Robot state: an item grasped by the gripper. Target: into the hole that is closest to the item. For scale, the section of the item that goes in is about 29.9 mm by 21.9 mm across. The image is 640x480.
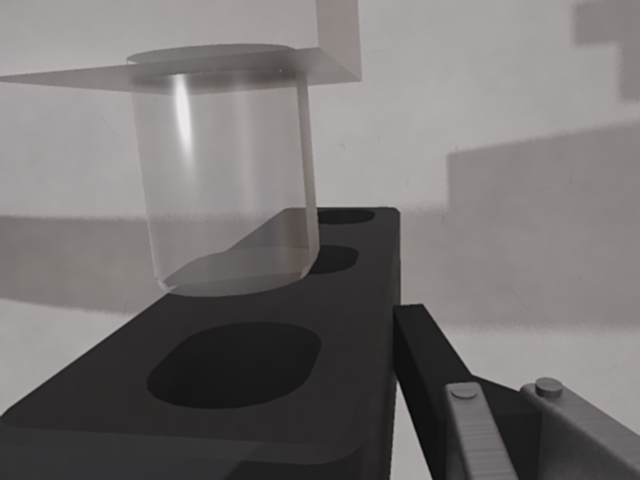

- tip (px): [243, 267]
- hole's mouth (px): [239, 357]
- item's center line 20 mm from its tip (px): [230, 132]
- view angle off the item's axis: 76°
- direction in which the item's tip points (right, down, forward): [0.07, 0.98, 0.20]
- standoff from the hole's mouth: 12 mm
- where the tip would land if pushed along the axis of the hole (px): [248, 342]

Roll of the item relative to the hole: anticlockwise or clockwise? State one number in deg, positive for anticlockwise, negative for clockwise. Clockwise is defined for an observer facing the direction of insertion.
1

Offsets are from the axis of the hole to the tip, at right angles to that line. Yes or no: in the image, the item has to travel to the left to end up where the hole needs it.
Yes

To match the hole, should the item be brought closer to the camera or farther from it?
Closer

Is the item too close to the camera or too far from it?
Too far

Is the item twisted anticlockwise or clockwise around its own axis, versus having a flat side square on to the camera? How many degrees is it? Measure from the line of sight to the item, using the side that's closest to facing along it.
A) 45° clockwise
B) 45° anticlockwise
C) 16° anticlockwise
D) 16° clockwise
D

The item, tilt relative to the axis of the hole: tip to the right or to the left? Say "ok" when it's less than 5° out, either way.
ok

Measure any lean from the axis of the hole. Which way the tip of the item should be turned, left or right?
It should be turned to the left.
